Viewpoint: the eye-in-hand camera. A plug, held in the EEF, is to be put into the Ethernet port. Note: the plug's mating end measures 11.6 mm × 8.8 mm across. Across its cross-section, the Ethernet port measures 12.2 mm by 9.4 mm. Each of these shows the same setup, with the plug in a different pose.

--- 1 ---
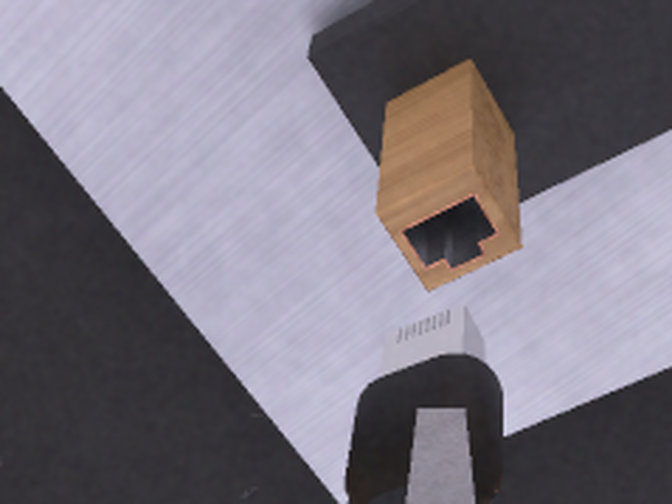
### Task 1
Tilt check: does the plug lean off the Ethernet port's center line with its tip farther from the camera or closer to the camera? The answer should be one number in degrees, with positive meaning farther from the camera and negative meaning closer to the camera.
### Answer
3
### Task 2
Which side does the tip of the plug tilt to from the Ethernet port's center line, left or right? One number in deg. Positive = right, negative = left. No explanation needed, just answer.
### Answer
2
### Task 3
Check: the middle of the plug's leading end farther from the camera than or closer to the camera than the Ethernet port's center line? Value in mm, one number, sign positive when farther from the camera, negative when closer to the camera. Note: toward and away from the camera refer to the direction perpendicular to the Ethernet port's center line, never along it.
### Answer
1.2
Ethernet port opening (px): (449, 232)
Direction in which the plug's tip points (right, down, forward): [0.06, -0.58, 0.81]

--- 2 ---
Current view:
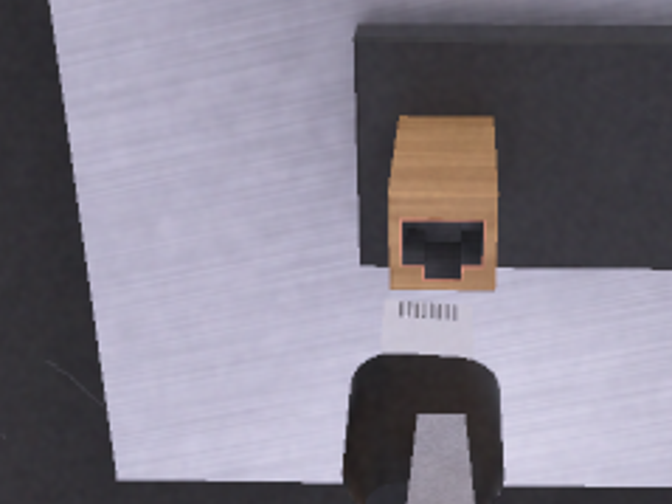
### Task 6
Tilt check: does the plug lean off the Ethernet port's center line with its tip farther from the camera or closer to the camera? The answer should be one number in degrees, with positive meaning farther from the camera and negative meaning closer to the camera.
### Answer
-9
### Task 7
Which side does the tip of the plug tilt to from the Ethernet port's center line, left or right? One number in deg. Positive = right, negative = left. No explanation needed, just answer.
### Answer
-1
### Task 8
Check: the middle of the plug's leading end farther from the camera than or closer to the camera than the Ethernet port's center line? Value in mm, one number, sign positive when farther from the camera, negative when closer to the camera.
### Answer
0.1
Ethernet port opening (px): (442, 243)
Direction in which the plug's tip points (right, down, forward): [0.02, -0.63, 0.78]

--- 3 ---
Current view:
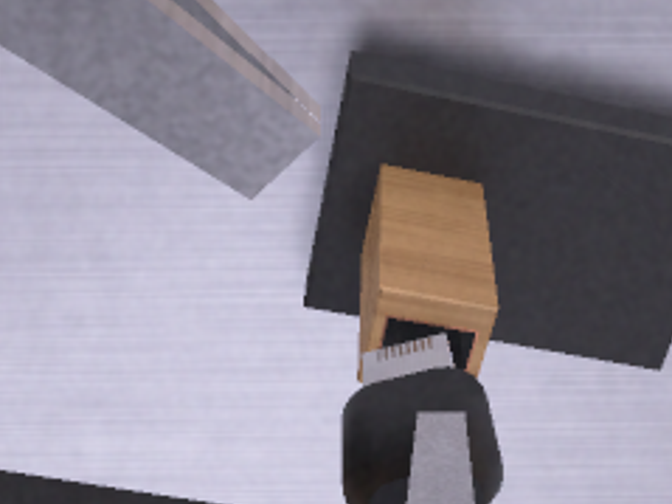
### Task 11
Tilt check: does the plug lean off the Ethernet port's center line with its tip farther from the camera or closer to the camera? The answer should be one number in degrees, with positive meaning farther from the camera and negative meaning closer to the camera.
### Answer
8
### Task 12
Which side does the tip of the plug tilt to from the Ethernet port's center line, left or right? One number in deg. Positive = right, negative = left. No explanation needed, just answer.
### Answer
-2
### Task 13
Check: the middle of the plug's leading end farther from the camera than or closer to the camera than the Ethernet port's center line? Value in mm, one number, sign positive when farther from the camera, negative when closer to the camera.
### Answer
0.5
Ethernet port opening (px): (426, 346)
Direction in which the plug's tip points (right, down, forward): [-0.06, -0.46, 0.88]

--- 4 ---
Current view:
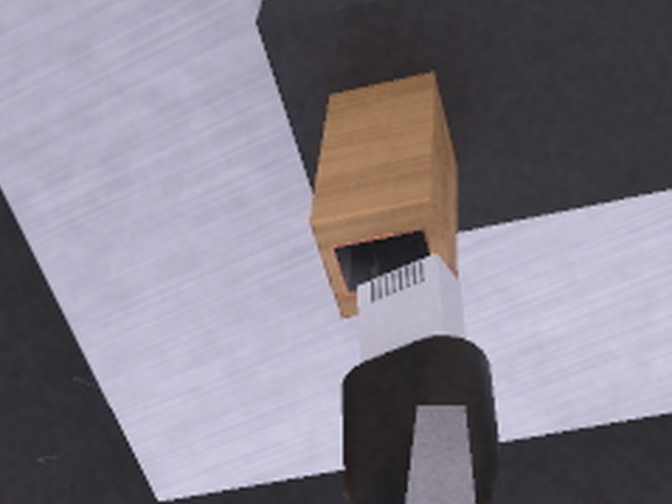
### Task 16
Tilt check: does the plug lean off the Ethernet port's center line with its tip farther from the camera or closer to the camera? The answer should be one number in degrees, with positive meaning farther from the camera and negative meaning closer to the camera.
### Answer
-14
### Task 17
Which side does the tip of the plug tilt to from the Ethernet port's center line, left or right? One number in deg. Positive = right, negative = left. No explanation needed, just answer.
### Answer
-5
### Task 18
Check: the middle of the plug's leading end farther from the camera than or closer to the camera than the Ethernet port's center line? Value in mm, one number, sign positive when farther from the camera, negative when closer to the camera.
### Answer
-0.9
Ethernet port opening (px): (384, 261)
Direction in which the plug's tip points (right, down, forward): [-0.06, -0.80, 0.60]

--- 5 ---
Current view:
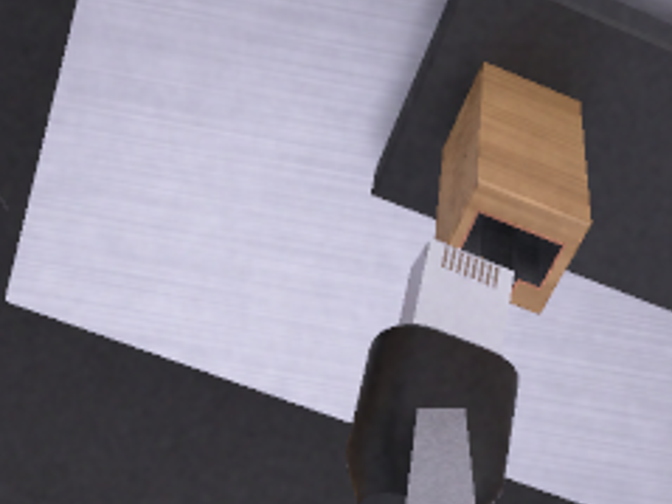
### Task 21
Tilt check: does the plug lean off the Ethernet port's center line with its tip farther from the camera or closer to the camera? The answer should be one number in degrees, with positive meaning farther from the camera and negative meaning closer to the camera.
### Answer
-18
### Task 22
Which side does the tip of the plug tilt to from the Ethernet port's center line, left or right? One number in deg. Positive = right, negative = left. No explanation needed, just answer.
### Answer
6
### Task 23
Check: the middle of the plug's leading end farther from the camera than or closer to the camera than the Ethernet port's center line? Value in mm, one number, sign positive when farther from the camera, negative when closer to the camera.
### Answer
-2.7
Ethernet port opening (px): (509, 250)
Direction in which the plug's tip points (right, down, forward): [0.16, -0.82, 0.54]

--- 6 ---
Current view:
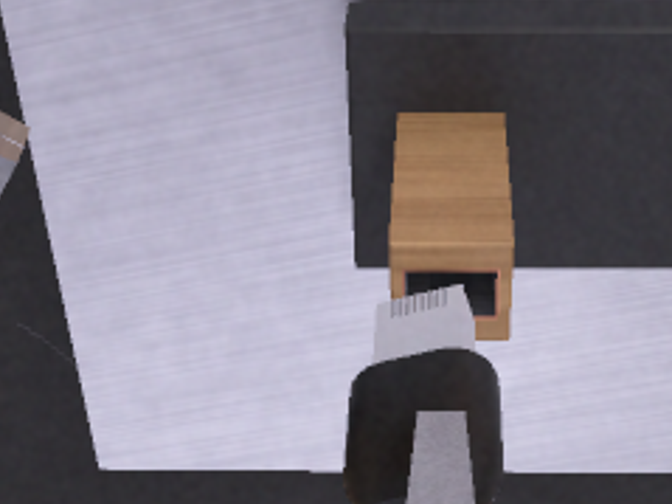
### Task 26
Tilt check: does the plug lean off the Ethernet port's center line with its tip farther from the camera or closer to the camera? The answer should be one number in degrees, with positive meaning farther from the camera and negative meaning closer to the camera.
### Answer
-4
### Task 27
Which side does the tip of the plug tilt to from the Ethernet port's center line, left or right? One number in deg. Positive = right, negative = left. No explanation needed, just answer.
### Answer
0
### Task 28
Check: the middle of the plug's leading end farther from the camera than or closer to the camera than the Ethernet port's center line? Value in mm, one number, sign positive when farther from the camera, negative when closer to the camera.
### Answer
0.1
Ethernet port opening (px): (450, 294)
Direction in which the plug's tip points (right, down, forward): [0.01, -0.69, 0.73]

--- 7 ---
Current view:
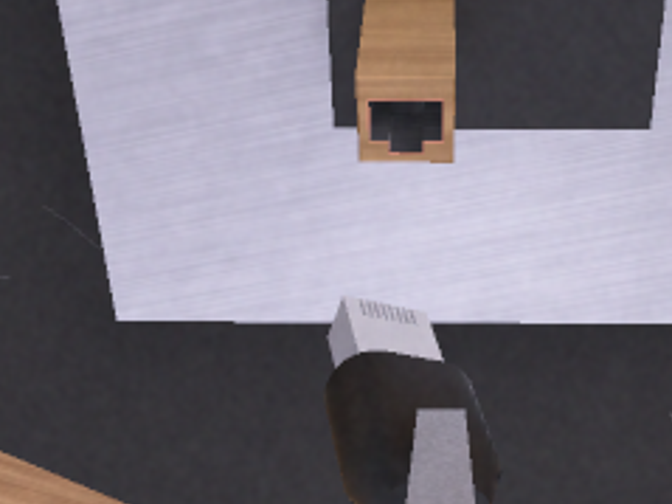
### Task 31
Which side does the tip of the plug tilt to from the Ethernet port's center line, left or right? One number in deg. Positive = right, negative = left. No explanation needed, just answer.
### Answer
-12
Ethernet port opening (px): (405, 121)
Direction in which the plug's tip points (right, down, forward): [-0.20, -0.62, 0.76]

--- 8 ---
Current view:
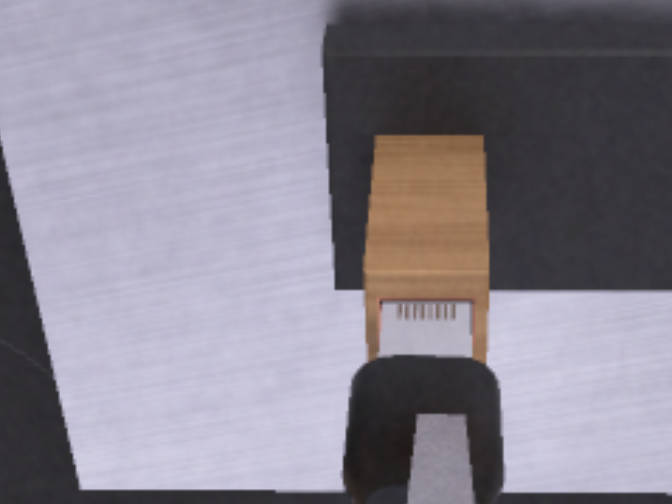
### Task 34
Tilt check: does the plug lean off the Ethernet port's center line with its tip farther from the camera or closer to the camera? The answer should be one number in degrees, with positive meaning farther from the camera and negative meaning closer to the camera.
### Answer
0
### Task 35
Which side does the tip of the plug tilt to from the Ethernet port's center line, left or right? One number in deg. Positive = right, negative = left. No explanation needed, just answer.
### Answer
0
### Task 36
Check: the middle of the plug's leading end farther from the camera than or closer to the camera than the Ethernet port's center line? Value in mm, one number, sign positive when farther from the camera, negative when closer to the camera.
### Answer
0.0
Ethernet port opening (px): (426, 322)
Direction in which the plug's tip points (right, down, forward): [0.02, -0.63, 0.78]
